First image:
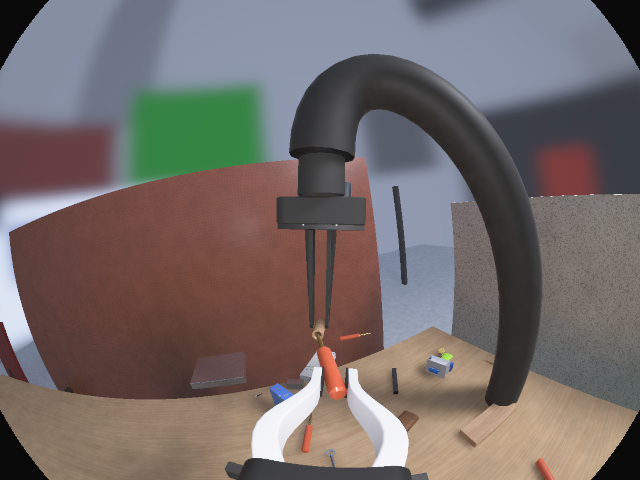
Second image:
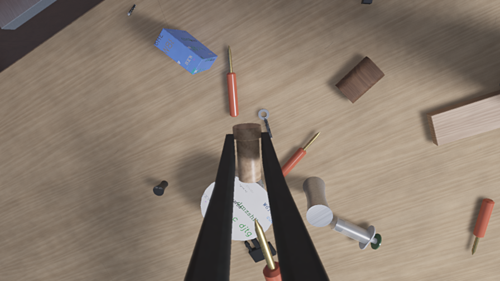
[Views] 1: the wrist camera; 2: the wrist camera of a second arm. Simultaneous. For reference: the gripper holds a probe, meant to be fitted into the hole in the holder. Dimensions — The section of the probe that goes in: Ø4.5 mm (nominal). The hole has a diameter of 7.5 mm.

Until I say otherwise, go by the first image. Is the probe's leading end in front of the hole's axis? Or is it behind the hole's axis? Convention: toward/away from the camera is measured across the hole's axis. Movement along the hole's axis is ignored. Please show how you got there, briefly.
The first image: tip at (317, 334), hole at (317, 335)
The second image: tip at (254, 218), hole at (249, 179)
Let g be the gap along the axis, d the offset away from the first image's camera, and s the offset to the right in the first image
s ≈ -0.4 mm
In the first image it looks -1.0 mm out along the axis: 0.45 g + 0.89 d = -1.0
In the second image it looks 21.8 mm out along the axis: 0.92 g - 0.38 d - 0.07 s = 21.8
Solving: g = 19.2 mm, d = -10.8 mm
=> In front

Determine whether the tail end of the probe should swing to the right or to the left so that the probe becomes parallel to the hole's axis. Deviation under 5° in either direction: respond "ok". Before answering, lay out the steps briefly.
Tip at (317, 334)
50 mm back along its center line: (326, 361)
If it were straight, that would be at (311, 359)
The difference has a component of 15.6 px to the right
At about 1.23 px/mm, that's 15.6 / 1.23 = 12.7 mm
Its tail end leans asin(12.7 / 50) = 15° that way, so its tip points to the left
=> Left
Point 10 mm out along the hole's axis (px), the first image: (316, 339)
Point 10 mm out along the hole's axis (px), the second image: (250, 195)
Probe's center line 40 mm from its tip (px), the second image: (274, 274)
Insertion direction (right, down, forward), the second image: [-0.05, -0.97, -0.25]
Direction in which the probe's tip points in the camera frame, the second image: [-0.30, -0.91, -0.28]
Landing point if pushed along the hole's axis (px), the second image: (253, 186)
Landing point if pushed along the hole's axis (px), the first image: (319, 326)
